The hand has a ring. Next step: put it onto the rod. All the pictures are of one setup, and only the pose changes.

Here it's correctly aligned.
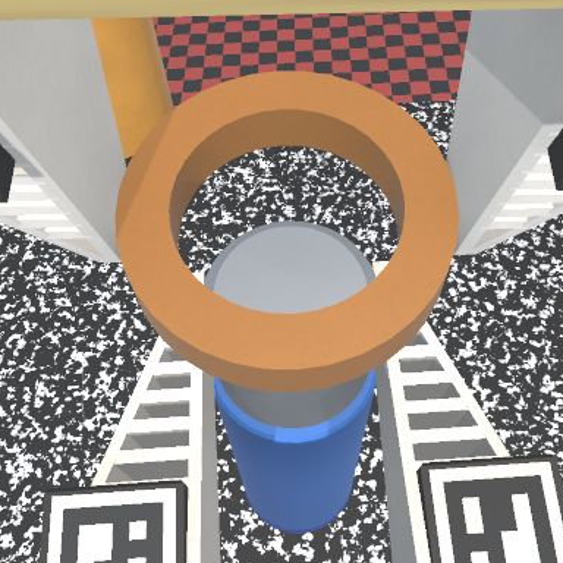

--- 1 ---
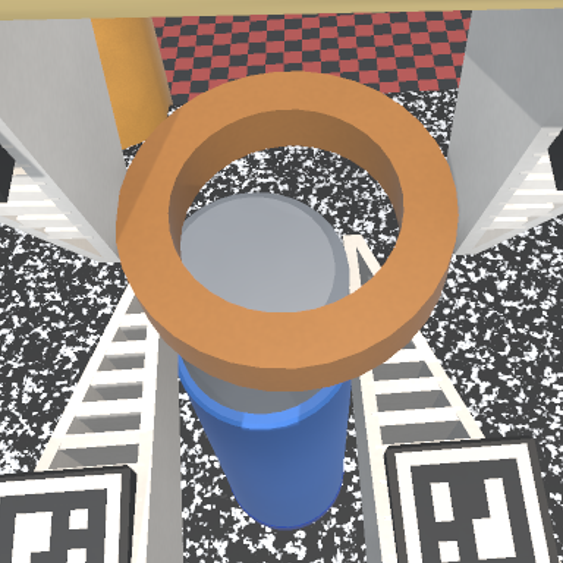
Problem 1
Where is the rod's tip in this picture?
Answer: x=251, y=268

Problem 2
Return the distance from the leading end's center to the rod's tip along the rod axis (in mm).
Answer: 8.8

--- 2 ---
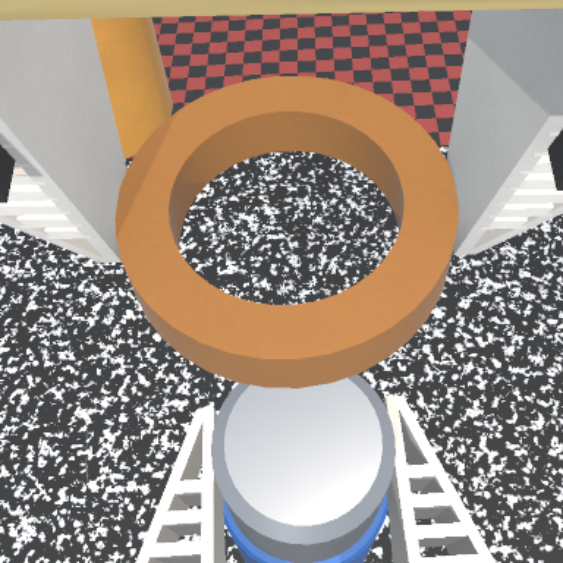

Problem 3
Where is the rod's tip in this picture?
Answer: x=303, y=440

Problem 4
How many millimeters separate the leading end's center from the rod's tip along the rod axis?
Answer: Can't tell exactly when looking along the axis: probably 24 to 37 mm. A side view would settle it.

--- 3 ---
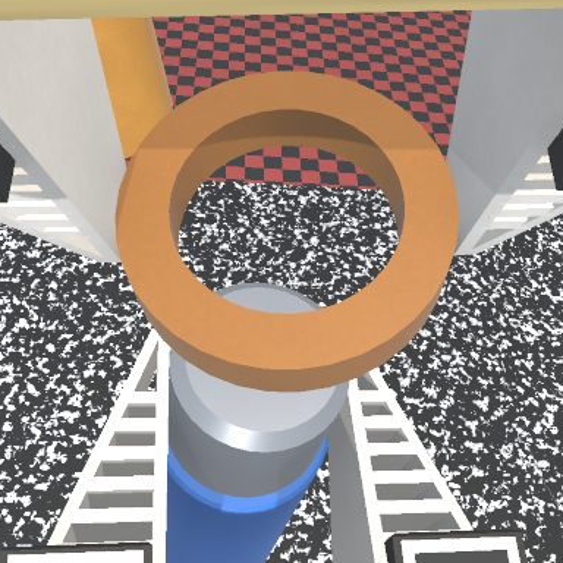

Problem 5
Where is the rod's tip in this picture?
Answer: x=263, y=355

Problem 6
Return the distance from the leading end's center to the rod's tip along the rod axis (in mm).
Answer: 22.4

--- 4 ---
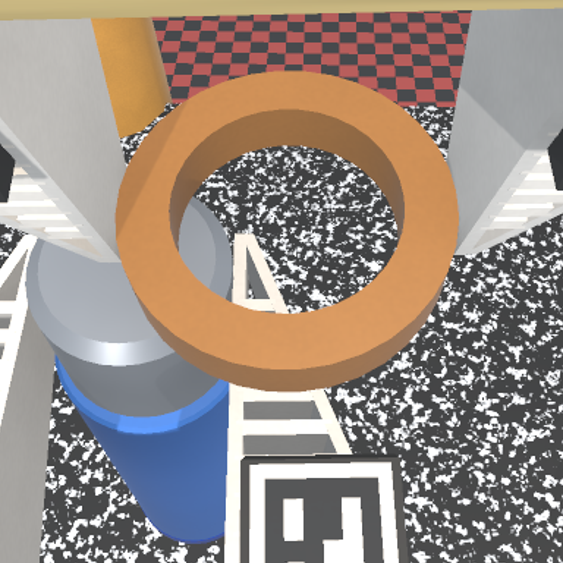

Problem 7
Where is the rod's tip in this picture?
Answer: x=127, y=260

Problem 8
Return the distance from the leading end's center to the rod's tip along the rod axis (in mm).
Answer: 3.5
